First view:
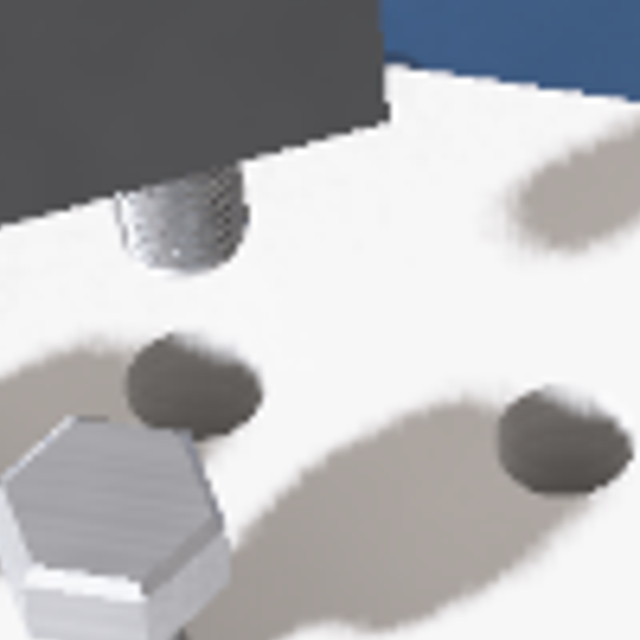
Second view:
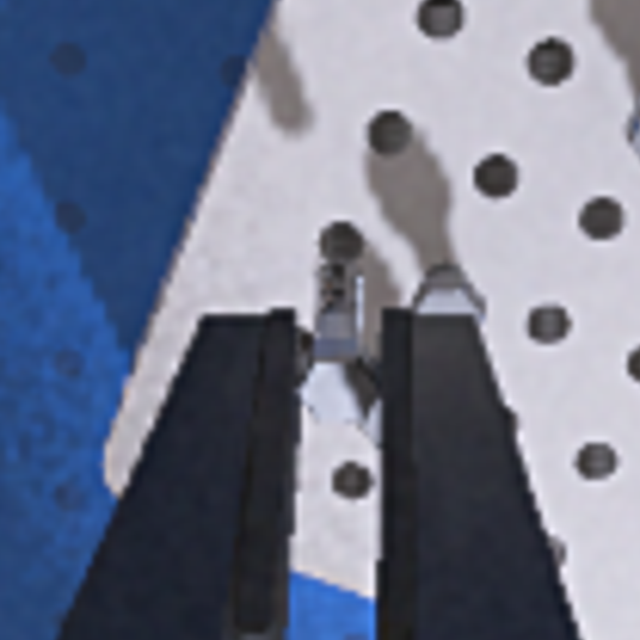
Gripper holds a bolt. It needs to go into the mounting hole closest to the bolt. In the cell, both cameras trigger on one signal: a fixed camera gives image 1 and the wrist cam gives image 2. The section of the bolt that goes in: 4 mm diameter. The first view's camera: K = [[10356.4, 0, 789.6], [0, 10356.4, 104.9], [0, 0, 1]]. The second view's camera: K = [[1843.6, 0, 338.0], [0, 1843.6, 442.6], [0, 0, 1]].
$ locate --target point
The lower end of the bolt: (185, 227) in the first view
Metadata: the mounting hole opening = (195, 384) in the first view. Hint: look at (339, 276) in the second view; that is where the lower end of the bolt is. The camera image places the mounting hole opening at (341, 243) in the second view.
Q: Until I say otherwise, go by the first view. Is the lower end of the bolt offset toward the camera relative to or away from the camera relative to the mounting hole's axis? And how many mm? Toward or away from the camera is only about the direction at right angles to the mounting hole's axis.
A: 0 mm

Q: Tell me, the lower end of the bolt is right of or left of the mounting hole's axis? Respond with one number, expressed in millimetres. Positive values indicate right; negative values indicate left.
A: 0

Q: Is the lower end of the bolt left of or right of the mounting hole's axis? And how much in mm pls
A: 0 mm
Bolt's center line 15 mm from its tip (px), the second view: (338, 363)
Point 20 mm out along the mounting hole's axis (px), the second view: (332, 334)
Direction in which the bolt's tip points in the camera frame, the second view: [0.00, -0.55, 0.84]
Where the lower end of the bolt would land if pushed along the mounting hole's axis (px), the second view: (342, 243)
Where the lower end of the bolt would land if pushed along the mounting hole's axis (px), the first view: (196, 386)
